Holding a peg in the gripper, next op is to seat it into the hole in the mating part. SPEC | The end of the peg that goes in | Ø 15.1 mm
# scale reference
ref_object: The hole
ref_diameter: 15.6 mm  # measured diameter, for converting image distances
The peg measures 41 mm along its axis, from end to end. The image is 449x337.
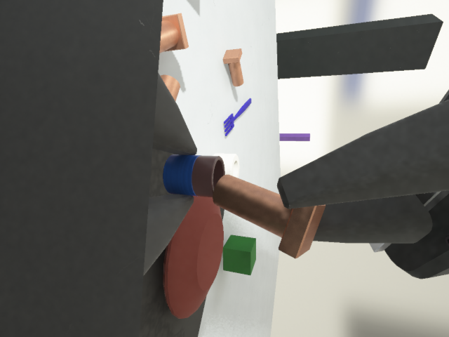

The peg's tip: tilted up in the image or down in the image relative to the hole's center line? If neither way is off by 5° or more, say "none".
Up
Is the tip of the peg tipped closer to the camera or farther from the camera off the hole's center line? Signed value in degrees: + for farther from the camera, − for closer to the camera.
16
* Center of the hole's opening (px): x=219, y=176
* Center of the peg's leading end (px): x=223, y=190
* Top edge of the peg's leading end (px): x=228, y=174
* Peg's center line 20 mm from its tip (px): x=262, y=207
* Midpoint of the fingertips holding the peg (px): x=278, y=211
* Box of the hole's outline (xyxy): [213, 160, 224, 193]
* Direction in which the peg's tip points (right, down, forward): [-0.79, -0.30, 0.53]
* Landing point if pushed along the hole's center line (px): x=217, y=189
